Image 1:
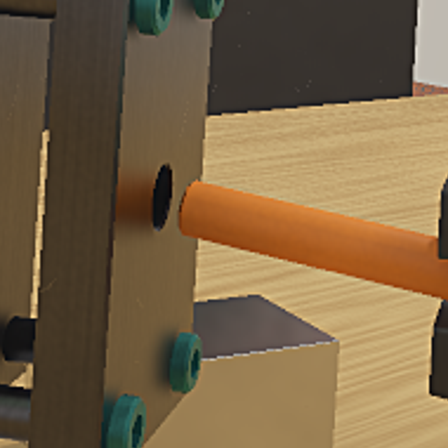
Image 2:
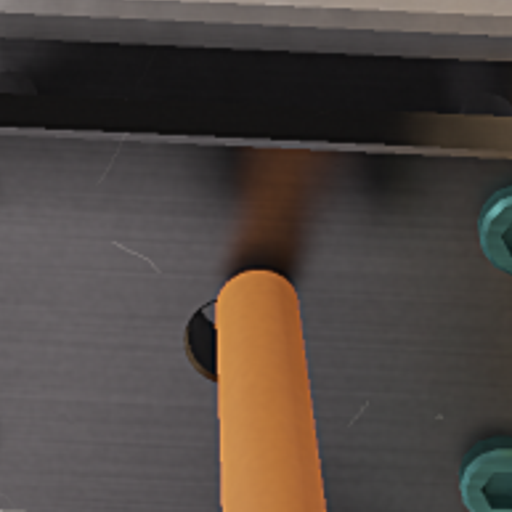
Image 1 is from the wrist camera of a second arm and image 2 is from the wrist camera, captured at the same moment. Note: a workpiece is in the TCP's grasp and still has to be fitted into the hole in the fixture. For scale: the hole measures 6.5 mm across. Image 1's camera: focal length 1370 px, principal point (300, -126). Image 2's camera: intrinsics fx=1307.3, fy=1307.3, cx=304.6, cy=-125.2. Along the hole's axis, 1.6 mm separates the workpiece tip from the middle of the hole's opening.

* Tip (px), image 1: (186, 207)
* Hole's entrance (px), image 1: (162, 196)
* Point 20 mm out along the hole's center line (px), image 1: (349, 218)
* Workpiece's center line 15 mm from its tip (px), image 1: (319, 238)
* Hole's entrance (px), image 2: (231, 341)
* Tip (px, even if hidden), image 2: (257, 303)
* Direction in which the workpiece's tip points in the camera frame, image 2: [-0.08, -0.27, 0.96]
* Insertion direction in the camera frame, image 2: [0.01, -0.19, 0.98]
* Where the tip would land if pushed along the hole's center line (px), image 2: (258, 292)
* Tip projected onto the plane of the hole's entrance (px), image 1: (172, 205)
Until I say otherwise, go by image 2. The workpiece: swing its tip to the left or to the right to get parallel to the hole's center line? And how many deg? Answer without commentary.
6 degrees right
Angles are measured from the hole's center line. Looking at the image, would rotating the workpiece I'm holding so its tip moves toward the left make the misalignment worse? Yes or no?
Yes
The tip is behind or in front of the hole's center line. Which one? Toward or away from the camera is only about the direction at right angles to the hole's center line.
In front
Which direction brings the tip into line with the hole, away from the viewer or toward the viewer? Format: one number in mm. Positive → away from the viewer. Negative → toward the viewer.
+4.2
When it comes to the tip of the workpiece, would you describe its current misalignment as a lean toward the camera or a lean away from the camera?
Toward
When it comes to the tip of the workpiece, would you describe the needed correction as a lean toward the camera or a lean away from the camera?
Away
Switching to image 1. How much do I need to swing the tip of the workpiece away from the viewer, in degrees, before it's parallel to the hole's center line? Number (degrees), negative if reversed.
-3
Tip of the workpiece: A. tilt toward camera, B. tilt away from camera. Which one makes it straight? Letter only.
A
